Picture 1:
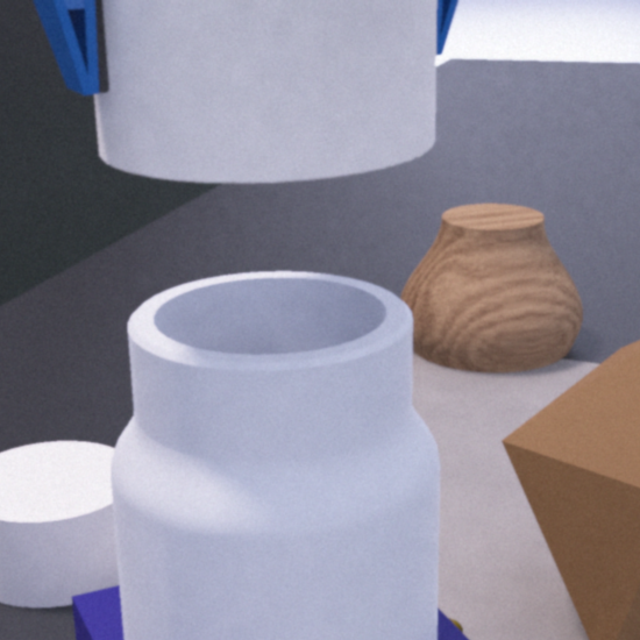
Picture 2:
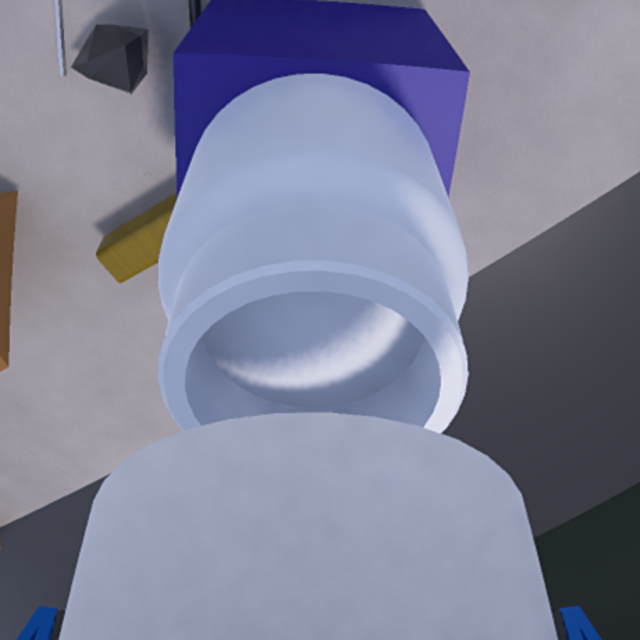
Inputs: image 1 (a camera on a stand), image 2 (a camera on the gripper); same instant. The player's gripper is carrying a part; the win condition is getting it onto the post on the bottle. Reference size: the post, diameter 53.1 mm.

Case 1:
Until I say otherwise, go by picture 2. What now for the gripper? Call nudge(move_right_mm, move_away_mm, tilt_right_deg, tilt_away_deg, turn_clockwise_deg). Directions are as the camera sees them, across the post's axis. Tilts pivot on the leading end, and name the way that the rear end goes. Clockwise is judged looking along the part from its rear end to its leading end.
nudge(0.5, 0.1, 0, 0, 0)

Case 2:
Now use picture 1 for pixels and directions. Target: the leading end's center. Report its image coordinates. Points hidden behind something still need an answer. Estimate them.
(266, 143)

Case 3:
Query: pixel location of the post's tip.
(269, 312)

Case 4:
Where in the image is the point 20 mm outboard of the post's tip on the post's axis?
(266, 208)

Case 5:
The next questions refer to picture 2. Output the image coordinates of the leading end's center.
(308, 555)

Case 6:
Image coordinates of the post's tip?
(312, 394)

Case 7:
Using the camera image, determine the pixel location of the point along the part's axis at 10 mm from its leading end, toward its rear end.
(308, 619)

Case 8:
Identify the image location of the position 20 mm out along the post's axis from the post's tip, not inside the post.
(312, 488)

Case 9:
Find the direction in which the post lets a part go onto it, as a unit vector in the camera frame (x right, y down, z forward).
[0.01, -0.53, 0.85]

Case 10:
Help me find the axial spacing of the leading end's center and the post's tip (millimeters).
31.7 mm

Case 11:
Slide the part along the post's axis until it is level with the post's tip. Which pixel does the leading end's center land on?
(309, 393)

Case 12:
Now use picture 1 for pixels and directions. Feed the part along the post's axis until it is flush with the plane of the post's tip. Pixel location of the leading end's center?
(272, 312)
